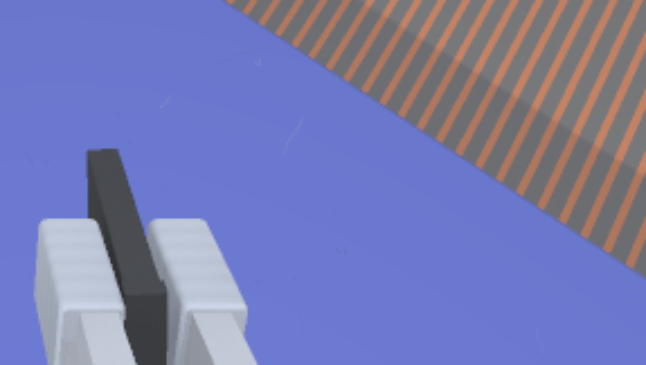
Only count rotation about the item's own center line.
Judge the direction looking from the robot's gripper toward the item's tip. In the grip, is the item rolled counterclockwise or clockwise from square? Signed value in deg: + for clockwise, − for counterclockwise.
-6.1

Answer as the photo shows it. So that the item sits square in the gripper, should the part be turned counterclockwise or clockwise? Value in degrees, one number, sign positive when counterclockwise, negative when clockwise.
-6.1

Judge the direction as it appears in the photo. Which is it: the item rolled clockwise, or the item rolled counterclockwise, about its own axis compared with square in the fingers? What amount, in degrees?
6.1° counterclockwise

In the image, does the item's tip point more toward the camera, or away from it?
Away
